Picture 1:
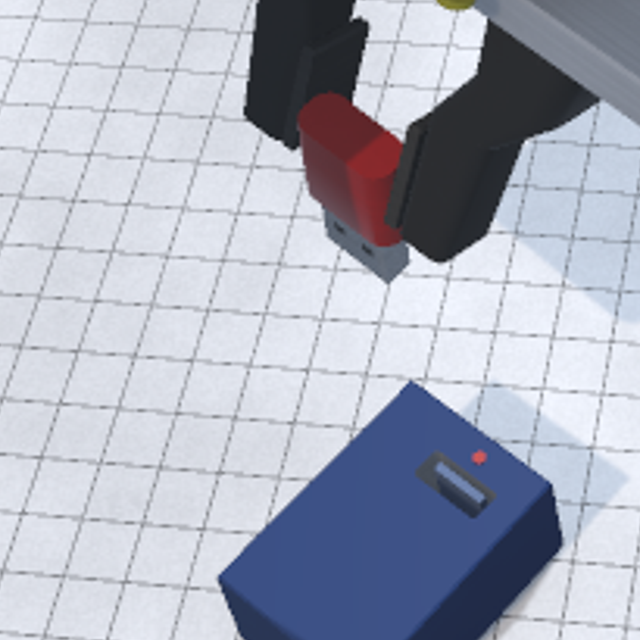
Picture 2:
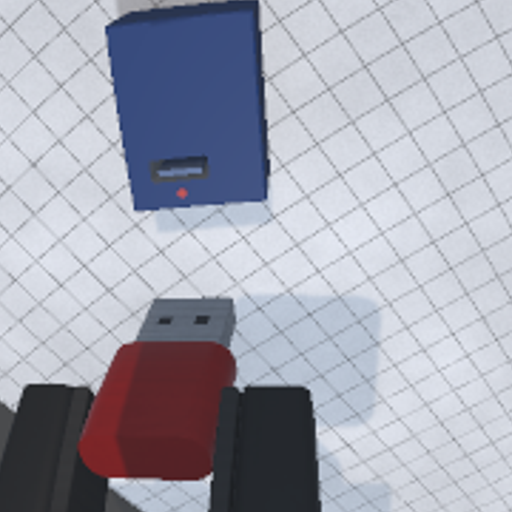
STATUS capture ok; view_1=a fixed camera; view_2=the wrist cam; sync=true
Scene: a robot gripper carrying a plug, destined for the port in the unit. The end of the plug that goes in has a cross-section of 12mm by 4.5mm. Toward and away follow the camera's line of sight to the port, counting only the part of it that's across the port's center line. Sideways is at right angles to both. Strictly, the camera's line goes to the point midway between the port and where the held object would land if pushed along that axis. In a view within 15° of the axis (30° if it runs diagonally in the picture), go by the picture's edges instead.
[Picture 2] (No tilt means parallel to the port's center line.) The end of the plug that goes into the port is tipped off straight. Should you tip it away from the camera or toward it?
away
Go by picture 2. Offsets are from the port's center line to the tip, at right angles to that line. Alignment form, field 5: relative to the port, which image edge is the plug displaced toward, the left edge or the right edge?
Right edge
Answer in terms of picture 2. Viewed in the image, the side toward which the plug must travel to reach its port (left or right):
Left
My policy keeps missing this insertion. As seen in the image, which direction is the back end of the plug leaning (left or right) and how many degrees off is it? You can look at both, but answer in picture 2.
Left, 5 degrees
